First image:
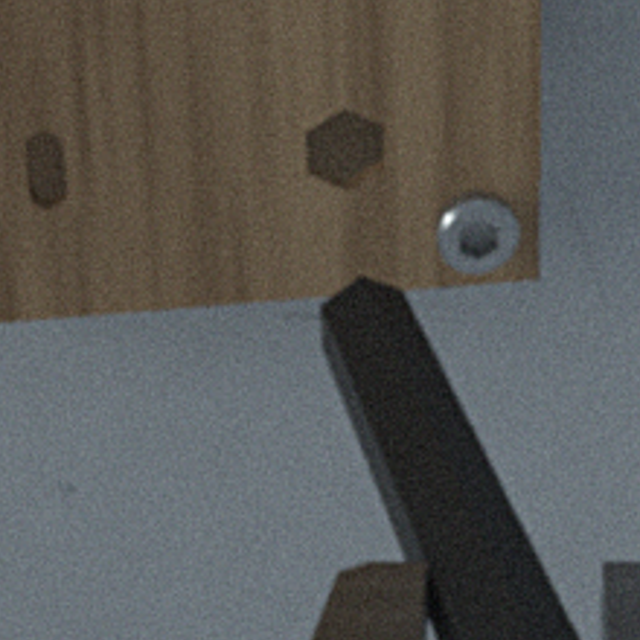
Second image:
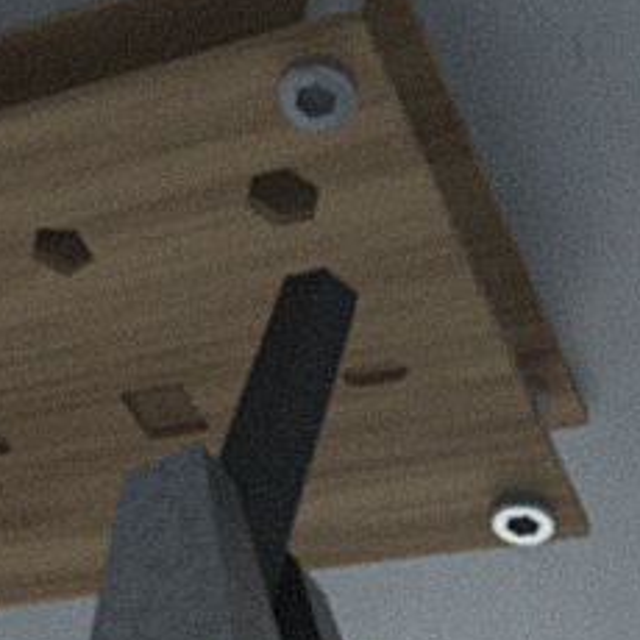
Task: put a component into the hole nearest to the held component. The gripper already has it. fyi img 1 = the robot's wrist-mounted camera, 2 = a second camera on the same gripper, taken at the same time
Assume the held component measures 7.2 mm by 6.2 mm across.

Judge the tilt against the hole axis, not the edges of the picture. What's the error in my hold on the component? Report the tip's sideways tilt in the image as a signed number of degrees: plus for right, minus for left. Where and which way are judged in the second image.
5°
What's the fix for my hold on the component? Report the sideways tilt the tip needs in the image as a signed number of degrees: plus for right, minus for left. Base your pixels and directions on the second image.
-5°
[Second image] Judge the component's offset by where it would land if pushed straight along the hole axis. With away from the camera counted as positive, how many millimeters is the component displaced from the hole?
-3.1 mm
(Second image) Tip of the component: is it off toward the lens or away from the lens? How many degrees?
Away from the lens, 9°
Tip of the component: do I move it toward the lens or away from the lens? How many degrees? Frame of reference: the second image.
Toward the lens, 9°
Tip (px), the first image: (361, 317)
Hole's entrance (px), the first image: (346, 150)
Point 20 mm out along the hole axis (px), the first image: (360, 279)
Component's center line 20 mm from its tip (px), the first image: (438, 488)
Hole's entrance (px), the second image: (282, 198)
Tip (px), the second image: (318, 301)
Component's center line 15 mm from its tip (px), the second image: (282, 409)
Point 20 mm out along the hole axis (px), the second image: (248, 352)
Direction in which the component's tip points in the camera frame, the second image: [0.28, -0.51, 0.82]
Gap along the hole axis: 15.6 mm
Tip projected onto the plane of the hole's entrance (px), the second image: (339, 182)
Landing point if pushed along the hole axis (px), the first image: (350, 213)
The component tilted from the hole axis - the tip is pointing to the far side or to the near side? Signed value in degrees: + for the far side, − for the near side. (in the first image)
-1
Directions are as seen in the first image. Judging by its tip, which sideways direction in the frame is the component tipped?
Left
